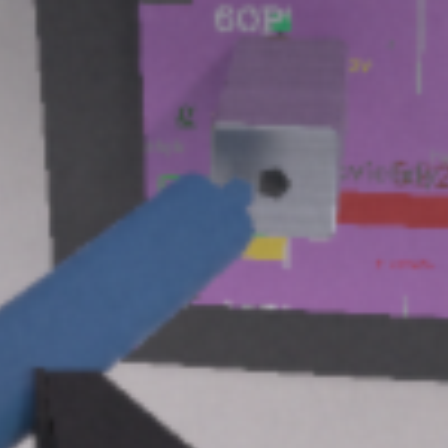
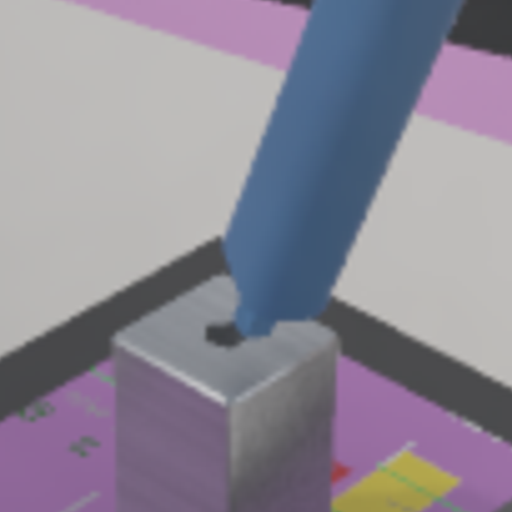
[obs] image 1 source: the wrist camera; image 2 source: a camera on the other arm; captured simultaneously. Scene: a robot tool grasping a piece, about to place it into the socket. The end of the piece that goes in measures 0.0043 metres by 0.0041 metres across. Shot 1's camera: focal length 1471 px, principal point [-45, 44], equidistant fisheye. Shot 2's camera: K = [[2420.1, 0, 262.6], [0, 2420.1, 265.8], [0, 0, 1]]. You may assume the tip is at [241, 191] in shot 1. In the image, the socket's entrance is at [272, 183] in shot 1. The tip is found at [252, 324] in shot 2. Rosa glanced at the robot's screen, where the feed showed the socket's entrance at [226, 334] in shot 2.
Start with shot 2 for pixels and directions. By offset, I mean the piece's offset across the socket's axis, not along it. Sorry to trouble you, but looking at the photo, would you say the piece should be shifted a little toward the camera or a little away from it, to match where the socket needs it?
away
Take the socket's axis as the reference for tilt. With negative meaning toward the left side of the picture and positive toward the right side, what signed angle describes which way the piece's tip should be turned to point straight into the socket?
+14°
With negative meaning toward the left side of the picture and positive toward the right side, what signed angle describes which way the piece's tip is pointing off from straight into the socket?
-14°
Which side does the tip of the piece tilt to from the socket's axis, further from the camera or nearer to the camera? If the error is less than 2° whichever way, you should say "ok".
Further
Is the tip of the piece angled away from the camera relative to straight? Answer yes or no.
yes
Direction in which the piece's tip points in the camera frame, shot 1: [0.61, -0.30, 0.73]
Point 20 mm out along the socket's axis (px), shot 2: [228, 167]
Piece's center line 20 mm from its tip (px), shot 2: [305, 196]
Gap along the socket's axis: 3 mm
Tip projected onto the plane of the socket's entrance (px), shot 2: [252, 351]
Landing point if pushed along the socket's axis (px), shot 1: [244, 179]
